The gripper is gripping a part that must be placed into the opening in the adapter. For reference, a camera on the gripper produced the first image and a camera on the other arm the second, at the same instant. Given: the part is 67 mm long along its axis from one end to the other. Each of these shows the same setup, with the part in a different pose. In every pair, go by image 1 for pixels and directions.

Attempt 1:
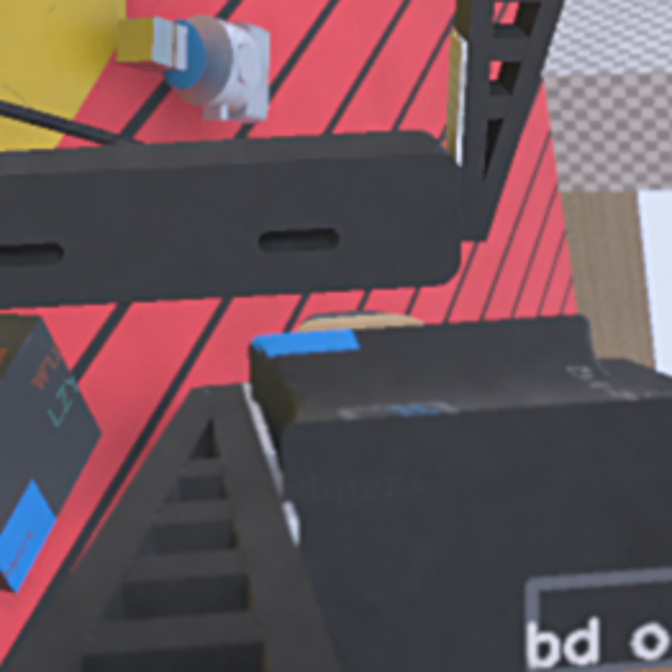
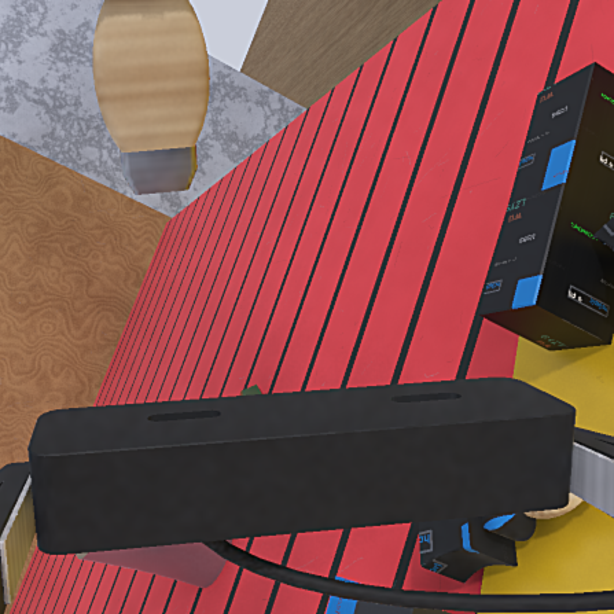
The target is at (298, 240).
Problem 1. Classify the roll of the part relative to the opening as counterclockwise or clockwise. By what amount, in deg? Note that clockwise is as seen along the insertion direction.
0.0°
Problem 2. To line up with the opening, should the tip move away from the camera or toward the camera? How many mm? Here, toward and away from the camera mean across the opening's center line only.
1 mm away
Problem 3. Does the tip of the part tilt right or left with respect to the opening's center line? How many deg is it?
4.3° left
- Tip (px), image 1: (342, 318)
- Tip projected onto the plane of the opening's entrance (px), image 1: (311, 231)

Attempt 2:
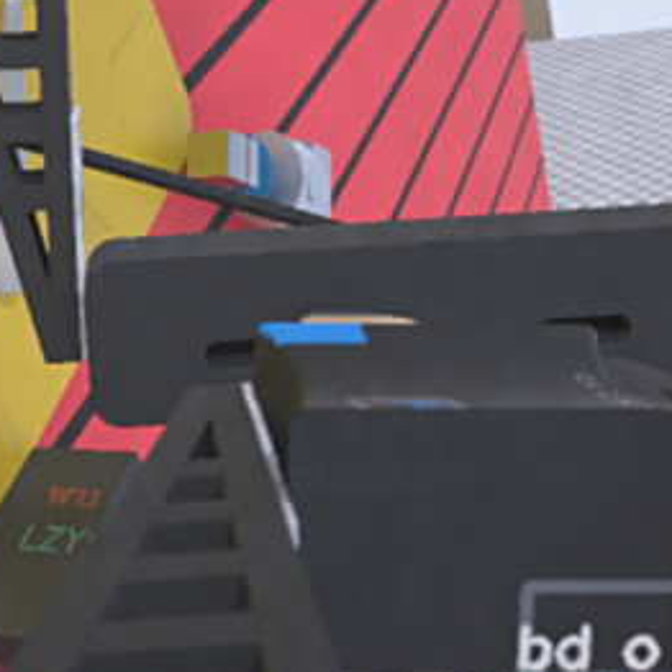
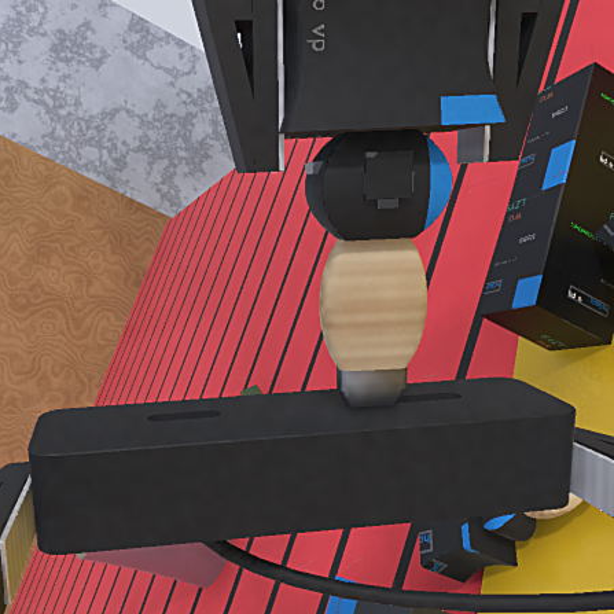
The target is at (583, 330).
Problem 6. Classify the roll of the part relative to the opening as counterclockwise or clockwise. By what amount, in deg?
4.3° clockwise
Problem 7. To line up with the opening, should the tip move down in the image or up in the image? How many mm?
2 mm down
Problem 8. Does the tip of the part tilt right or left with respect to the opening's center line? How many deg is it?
0.0°
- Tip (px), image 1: (342, 318)
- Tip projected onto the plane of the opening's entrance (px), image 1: (341, 317)

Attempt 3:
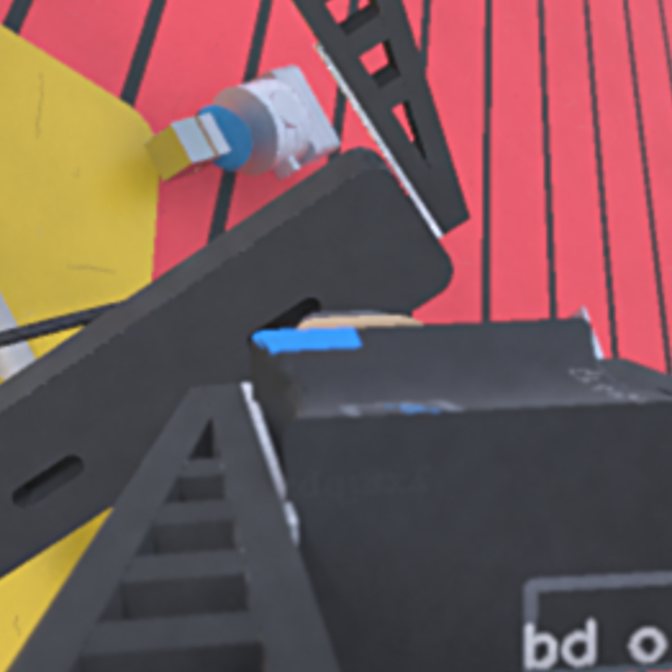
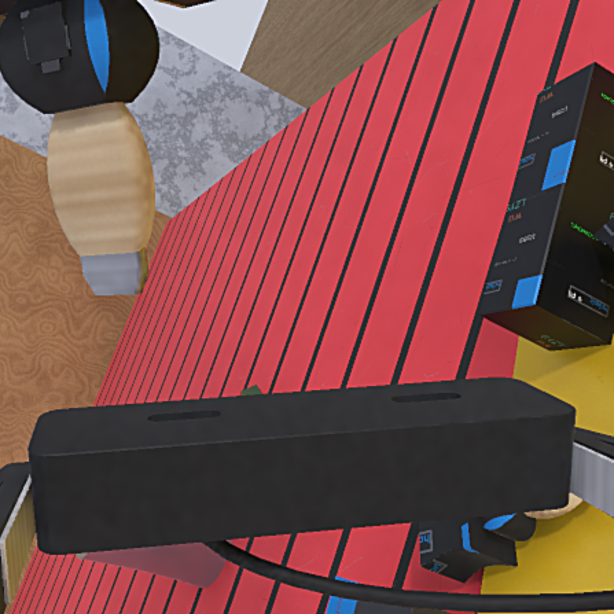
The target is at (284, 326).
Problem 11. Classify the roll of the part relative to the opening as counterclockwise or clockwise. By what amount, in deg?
33.4° clockwise
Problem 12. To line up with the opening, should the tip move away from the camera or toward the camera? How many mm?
7 mm away
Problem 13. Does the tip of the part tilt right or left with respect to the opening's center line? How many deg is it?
4.6° left
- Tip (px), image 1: (342, 318)
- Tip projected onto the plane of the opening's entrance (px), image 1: (326, 269)

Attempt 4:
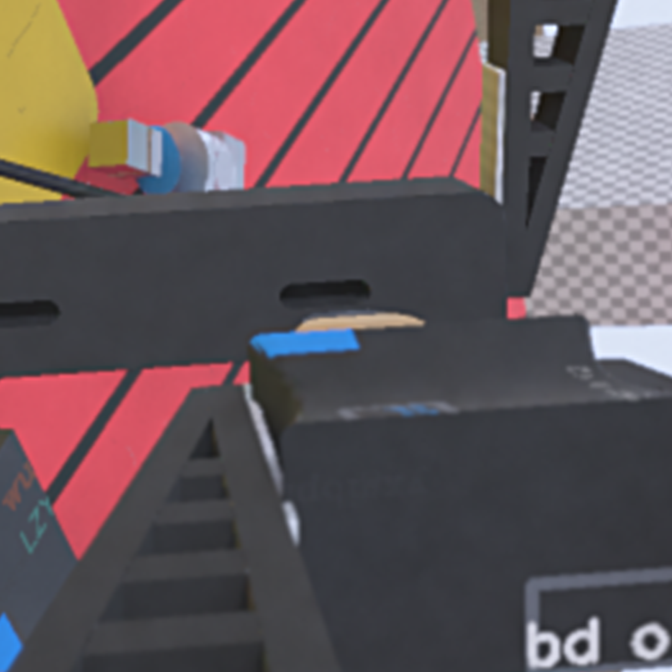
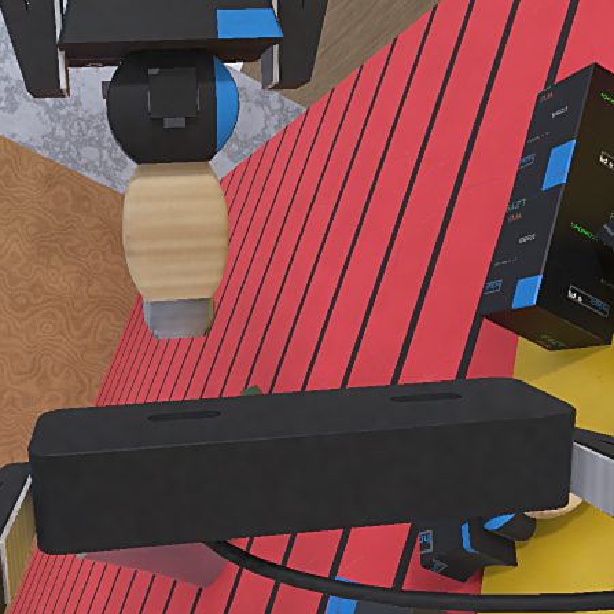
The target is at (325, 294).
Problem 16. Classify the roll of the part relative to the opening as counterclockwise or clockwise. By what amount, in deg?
0.0°
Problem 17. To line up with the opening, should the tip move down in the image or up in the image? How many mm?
0 mm
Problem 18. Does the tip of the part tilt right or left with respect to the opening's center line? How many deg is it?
0.0°
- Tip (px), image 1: (342, 318)
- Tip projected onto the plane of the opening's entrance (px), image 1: (325, 294)

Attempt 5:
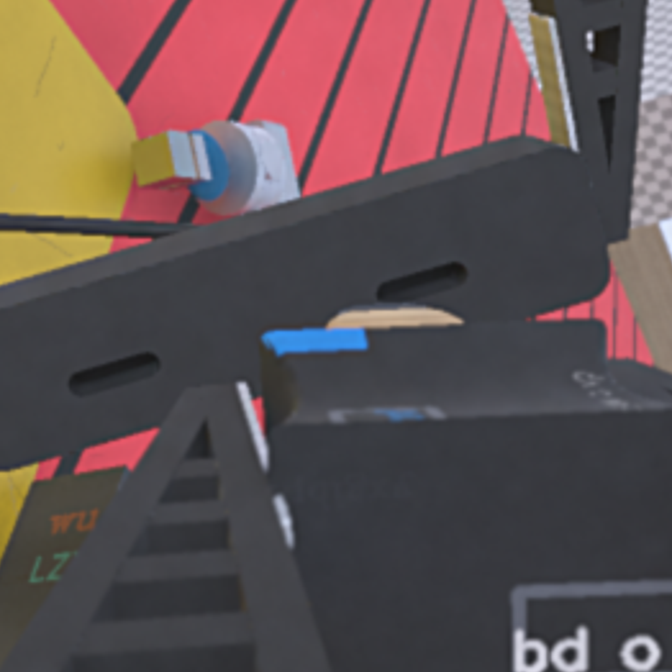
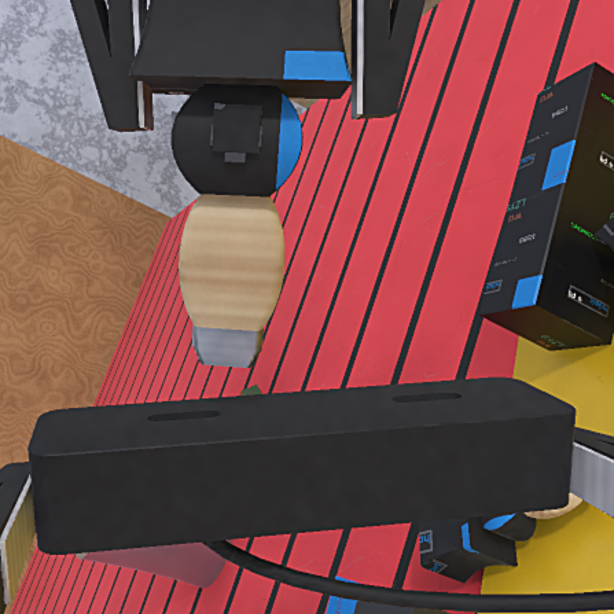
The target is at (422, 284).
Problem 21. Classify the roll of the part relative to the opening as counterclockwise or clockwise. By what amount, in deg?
12.8° clockwise
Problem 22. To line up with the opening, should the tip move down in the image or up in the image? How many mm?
2 mm up
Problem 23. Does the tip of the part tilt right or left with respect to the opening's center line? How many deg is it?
4.9° right
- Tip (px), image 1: (381, 311)
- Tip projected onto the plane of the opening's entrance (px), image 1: (368, 296)
